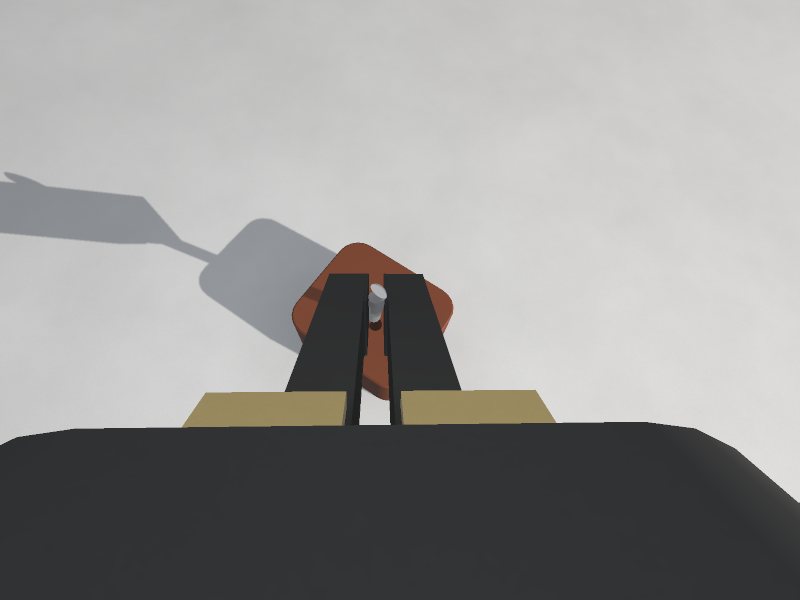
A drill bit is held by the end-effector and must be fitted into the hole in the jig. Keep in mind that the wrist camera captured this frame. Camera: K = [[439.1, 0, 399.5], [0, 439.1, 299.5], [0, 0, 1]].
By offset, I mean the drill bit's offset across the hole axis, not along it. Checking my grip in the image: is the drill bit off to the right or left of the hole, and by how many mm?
Left, 0.7 mm

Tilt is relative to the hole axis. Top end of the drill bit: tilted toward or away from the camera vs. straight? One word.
toward
